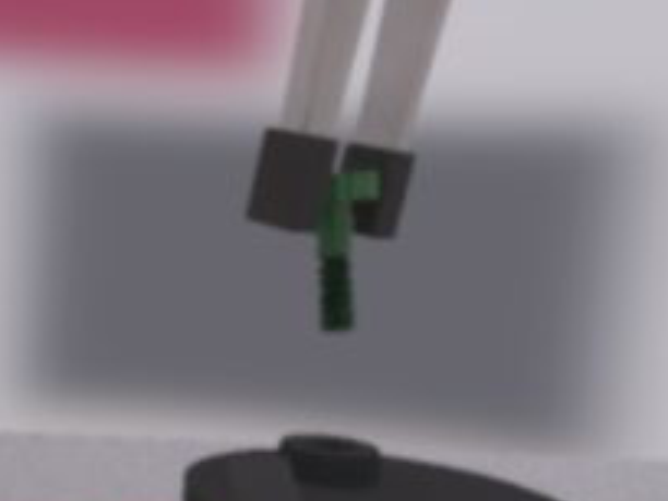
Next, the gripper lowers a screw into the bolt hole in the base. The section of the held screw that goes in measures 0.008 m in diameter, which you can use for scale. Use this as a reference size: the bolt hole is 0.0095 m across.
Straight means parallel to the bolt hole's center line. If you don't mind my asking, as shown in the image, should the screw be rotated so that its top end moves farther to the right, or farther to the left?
Its top end should move 7.3° farther to the right.
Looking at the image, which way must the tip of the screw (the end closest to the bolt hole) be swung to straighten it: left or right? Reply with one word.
left
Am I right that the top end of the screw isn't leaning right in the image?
Yes
